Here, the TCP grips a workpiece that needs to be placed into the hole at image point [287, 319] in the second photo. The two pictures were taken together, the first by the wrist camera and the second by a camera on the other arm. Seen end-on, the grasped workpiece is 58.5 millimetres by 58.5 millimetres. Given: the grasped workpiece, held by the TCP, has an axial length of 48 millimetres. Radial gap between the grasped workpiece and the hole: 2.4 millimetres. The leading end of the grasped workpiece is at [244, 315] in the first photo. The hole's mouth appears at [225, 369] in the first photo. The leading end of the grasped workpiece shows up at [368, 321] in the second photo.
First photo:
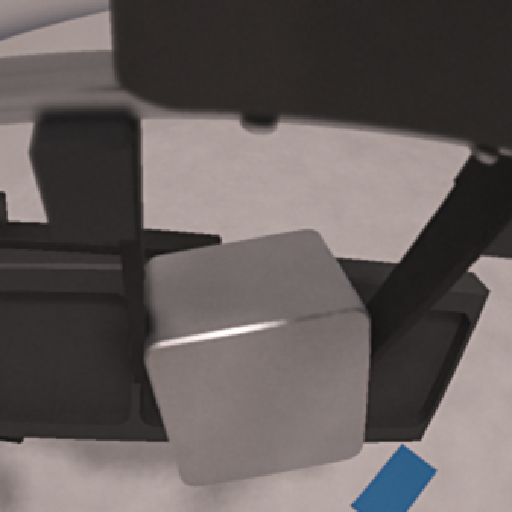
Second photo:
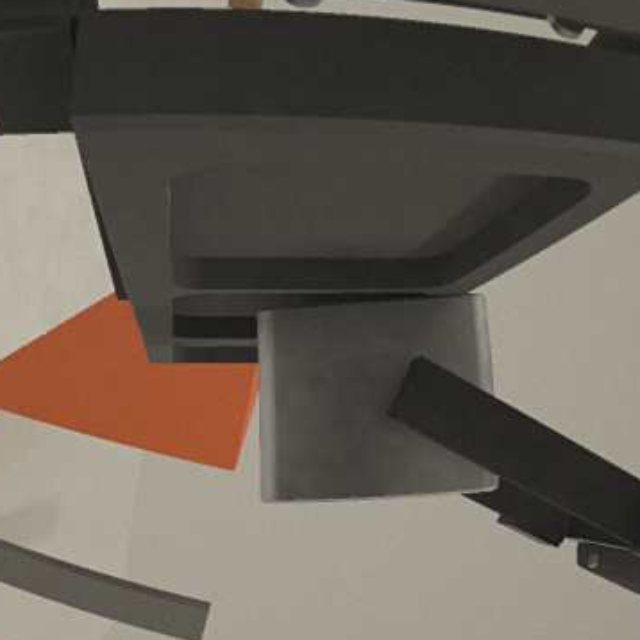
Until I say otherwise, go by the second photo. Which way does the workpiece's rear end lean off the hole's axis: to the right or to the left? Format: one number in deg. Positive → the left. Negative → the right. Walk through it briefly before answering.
Leading end at [368, 321]
30 mm back along its center line: [373, 426]
If it were straight, that would be at [373, 426]
The difference has a component of 0.0 px to the right
At about 3.53 px/mm, that's 0.0 / 3.53 = 0.0 mm
Its rear end leans asin(0.0 / 30) = 0° that way
=> 0

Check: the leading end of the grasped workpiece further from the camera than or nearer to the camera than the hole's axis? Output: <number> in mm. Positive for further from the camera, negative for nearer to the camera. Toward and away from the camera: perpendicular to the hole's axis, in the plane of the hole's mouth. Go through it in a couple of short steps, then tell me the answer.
The second photo: leading end at [368, 321], hole at [287, 319]
The first photo: leading end at [244, 315], hole at [225, 369]
Let g be the gap along the axis, d the offset away from the second photo's camera, and s the offset to the right in the second photo
s ≈ 22.8 mm
In the second photo it looks 1.6 mm out along the axis: 0.98 g + 0.18 d - 0.01 s = 1.6
In the first photo it looks 9.7 mm across the axis (right is positive): 1.0 d + 0.01 s = 9.7
Solving: g = 0.1 mm, d = 9.5 mm
=> 9.5

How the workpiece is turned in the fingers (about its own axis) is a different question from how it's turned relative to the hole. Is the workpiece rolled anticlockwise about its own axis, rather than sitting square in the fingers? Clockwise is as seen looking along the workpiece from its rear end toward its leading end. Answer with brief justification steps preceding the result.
Across its leading end, its midline runs from [270, 327] to [464, 313]
Square in the fingers, that would run from [270, 323] to [457, 318]
So it's rolled about 13° anticlockwise
=> Yes

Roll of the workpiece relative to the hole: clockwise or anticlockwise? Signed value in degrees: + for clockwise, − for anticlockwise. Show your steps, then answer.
Across its leading end, its midline runs from [270, 327] to [464, 313]
Matched to the hole, that would run from [271, 322] to [456, 318]
So it's rolled about 15° anticlockwise
=> -15

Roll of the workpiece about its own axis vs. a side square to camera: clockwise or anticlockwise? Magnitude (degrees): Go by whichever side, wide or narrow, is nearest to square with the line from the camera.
Clockwise, 3 deg

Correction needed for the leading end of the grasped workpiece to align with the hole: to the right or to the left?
Left

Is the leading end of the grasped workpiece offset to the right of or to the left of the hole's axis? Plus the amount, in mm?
Right, 22.8 mm
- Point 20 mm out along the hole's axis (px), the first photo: [231, 406]
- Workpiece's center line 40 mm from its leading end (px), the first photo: [263, 392]
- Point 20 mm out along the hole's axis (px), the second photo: [289, 392]
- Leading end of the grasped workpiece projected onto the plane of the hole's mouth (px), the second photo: [368, 320]
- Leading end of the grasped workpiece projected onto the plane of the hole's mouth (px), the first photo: [243, 315]
